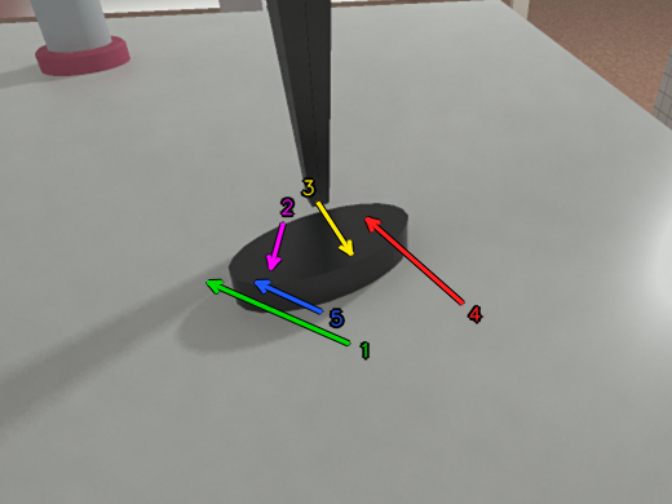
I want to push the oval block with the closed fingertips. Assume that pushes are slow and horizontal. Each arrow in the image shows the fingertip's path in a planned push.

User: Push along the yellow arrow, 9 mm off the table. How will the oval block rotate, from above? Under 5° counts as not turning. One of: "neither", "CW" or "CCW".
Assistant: CW
